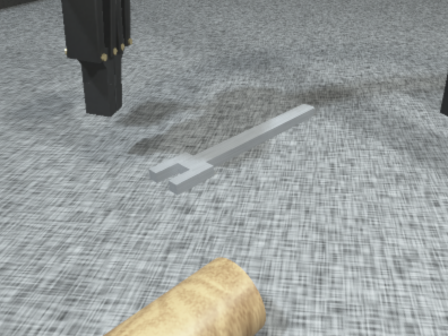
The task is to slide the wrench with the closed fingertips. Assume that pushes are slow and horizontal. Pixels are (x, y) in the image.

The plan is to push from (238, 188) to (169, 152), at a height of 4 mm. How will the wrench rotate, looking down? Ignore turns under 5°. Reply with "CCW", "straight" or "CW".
CW
